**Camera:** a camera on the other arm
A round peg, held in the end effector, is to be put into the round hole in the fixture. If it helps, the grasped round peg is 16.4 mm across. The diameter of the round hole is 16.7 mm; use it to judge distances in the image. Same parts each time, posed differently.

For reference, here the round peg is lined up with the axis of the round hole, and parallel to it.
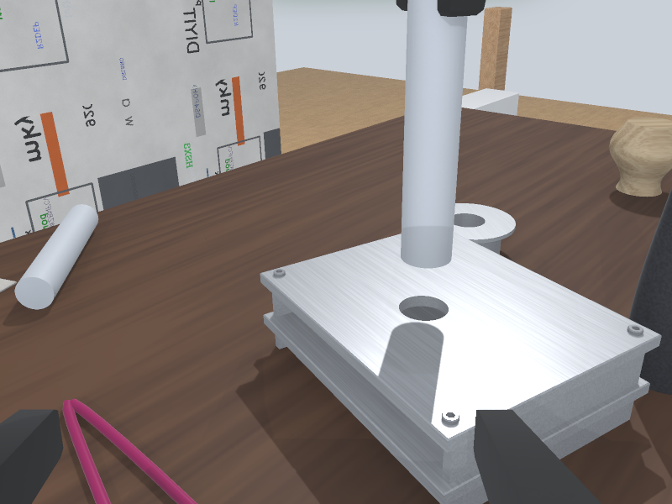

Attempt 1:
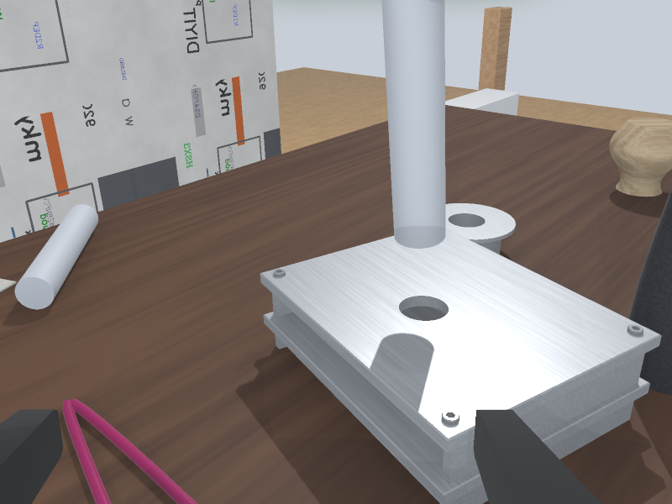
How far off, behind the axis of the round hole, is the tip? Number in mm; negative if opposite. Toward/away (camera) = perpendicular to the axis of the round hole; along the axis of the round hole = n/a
1
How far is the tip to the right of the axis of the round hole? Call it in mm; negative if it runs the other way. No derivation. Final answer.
-2
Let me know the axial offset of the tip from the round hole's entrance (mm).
26

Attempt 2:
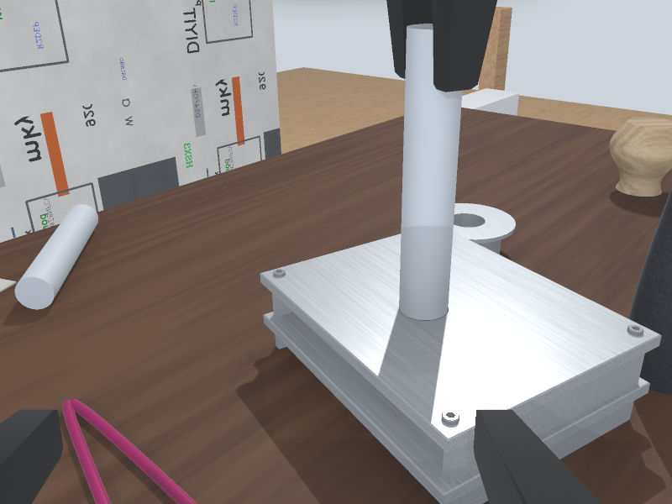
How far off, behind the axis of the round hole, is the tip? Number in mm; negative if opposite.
0
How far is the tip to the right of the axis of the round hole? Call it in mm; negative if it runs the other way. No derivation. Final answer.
0
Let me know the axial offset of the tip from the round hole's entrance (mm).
0

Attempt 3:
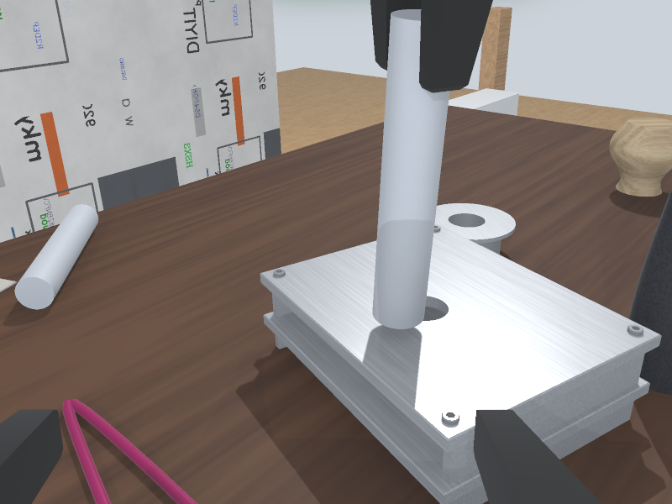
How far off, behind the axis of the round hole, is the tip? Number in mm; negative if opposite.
-13
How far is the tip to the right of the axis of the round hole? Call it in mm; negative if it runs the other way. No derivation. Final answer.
-8
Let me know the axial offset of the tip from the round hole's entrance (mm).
5

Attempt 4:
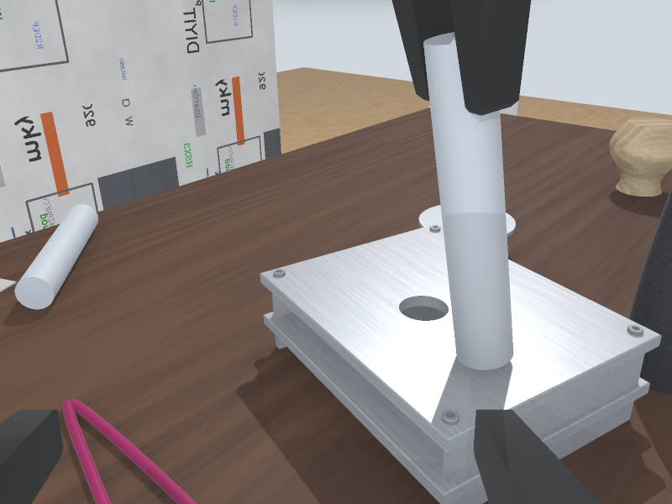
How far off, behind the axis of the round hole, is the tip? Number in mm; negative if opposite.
-26
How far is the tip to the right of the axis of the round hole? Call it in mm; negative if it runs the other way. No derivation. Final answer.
20
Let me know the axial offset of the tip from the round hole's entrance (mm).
2
